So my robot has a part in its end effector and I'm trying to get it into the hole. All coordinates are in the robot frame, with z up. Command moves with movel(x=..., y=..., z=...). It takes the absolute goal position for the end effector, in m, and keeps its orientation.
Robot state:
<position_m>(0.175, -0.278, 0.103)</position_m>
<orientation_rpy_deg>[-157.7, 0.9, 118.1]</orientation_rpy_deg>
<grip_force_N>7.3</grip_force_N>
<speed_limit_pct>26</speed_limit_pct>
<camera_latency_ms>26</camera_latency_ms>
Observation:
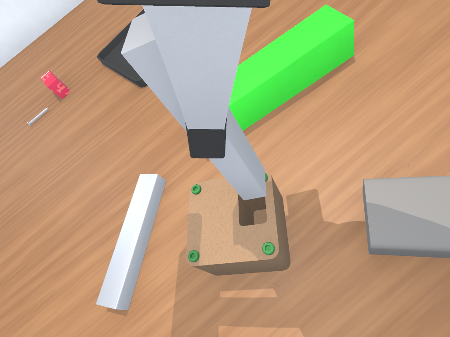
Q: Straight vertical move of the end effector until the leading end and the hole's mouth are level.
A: movel(x=0.175, y=-0.278, z=0.095)
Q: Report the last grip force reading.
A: 7.3 N
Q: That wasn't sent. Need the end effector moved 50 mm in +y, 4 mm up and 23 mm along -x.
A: movel(x=0.152, y=-0.228, z=0.107)
